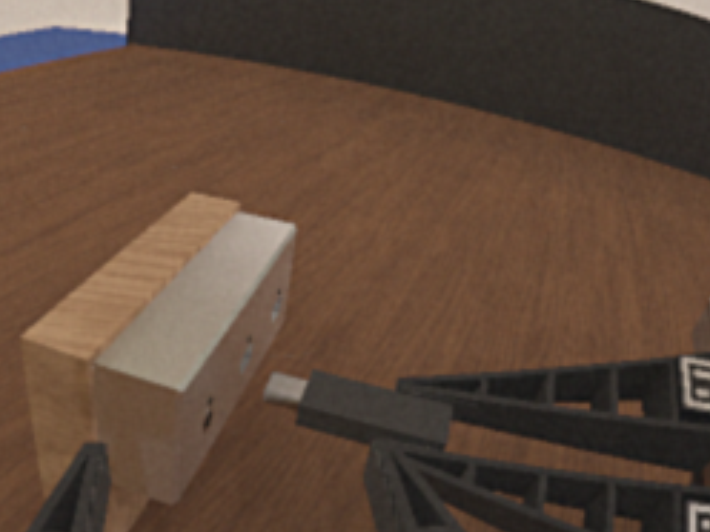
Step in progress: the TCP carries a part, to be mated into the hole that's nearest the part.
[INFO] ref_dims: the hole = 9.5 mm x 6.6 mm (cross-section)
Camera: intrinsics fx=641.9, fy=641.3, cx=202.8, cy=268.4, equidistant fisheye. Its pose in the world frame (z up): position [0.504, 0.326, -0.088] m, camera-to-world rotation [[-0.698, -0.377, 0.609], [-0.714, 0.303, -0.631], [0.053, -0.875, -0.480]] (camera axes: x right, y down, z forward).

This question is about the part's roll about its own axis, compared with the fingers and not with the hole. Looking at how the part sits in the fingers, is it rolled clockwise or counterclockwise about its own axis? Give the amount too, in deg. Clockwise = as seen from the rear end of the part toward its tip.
Unclear from this view: probably between 41 degrees clockwise and 1 degree counterclockwise. A closer look or another angle would help.

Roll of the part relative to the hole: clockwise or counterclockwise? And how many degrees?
Unclear from this view: probably between 2 degrees counterclockwise and 44 degrees counterclockwise. A closer look or another angle would help.

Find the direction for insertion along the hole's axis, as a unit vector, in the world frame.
[0.92, 0.39, 0.00]

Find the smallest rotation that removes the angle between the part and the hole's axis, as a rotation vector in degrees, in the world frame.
[0, 0, 0]

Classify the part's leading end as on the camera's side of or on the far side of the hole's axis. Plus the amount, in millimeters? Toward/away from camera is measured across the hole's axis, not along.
Unclear from this view: somewhere between 18.0 mm to the camera's side and 2.0 mm to the camera's side. A closer look or another angle would help.

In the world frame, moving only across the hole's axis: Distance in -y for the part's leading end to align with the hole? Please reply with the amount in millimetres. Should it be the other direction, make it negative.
6.8

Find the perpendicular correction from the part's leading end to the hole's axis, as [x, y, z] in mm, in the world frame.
[2.9, -6.8, 1.4]

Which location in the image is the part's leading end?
(269, 386)

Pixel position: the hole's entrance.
(246, 358)

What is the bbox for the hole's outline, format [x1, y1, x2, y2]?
[240, 342, 252, 373]

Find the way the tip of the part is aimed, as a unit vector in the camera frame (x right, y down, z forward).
[-0.92, -0.23, 0.31]

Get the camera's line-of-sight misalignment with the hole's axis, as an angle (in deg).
78

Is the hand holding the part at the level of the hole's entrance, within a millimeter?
No

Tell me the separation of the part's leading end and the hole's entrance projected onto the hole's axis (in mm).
8.8

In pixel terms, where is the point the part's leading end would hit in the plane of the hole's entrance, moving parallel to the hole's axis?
(236, 377)

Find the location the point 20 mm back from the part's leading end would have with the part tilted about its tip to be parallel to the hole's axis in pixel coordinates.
(344, 407)

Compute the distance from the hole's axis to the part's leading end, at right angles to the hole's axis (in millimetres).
7.5
